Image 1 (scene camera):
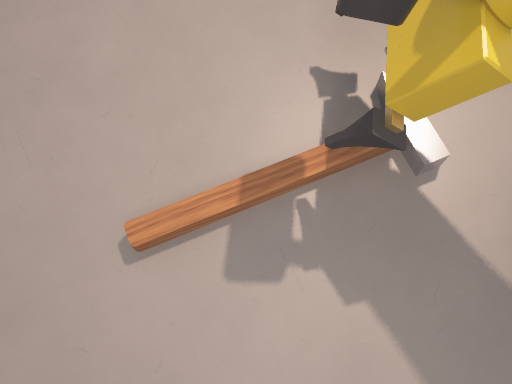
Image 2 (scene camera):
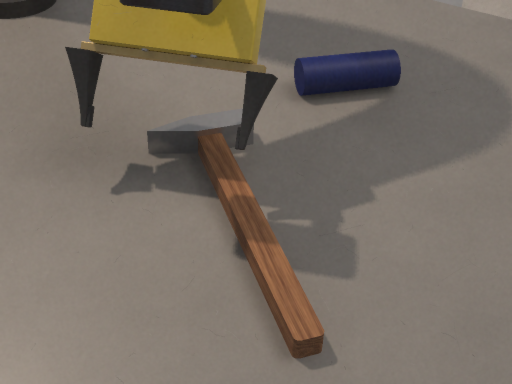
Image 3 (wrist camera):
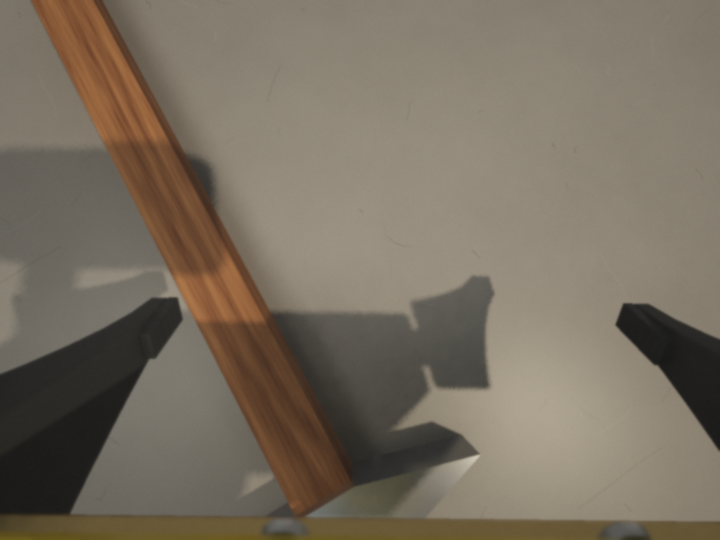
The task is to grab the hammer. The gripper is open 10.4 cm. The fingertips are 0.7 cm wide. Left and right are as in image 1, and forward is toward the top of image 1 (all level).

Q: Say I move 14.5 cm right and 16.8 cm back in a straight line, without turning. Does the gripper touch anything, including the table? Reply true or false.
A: false
